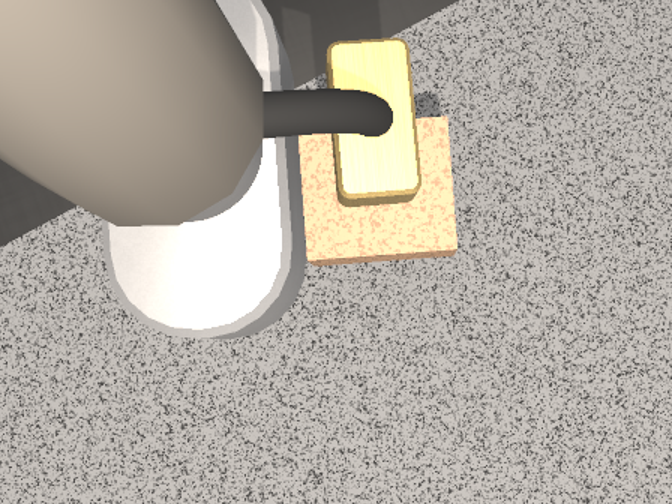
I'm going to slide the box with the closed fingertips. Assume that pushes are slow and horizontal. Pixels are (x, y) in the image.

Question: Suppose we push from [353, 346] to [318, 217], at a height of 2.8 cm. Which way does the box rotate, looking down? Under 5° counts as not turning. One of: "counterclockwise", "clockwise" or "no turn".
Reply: clockwise
